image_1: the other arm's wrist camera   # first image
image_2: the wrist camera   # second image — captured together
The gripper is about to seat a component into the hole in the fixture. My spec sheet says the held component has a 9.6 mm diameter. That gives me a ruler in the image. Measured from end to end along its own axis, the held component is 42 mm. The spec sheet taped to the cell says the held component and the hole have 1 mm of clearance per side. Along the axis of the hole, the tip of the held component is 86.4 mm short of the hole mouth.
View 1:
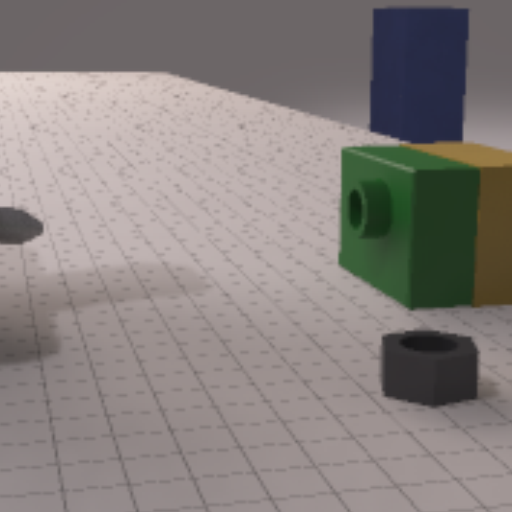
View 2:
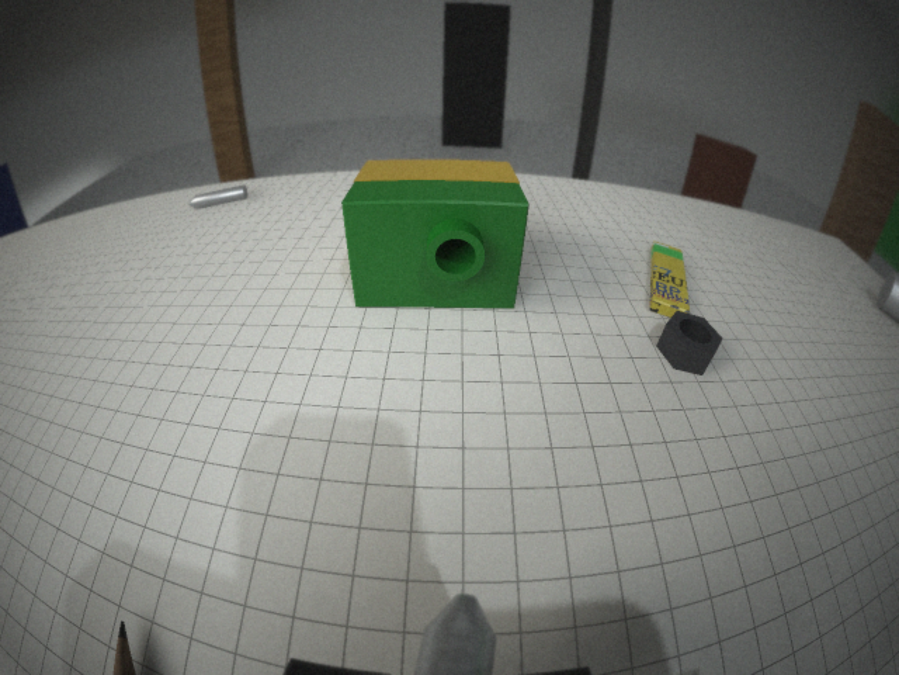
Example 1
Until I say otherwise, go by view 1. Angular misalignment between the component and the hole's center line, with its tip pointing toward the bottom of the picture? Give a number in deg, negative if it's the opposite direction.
7

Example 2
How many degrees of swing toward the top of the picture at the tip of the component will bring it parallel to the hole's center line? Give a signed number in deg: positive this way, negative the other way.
7

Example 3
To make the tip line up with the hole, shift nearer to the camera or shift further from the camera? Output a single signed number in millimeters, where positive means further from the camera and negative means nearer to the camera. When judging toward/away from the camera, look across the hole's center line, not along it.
0

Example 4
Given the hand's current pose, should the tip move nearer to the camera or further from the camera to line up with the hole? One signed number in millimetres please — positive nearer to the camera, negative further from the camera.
0

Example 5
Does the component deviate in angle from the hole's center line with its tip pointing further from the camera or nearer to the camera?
Nearer

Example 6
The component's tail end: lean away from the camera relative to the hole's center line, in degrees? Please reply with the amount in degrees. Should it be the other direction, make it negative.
9

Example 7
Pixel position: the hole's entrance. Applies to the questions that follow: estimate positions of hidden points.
[355, 209]

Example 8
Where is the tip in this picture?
[43, 228]

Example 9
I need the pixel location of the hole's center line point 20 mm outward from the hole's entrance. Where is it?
[287, 212]

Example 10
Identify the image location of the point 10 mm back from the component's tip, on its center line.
[3, 225]

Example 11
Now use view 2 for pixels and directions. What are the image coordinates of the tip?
[466, 596]

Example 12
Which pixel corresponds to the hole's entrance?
[455, 256]

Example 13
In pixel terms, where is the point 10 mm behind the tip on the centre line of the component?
[455, 664]

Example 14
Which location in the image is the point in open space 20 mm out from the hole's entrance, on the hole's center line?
[457, 297]

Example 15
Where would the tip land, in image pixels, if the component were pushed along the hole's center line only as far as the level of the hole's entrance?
[455, 262]

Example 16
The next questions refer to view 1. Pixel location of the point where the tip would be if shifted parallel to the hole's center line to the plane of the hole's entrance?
[354, 215]

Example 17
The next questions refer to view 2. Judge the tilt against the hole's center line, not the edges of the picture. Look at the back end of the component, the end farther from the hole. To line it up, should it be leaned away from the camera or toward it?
Away
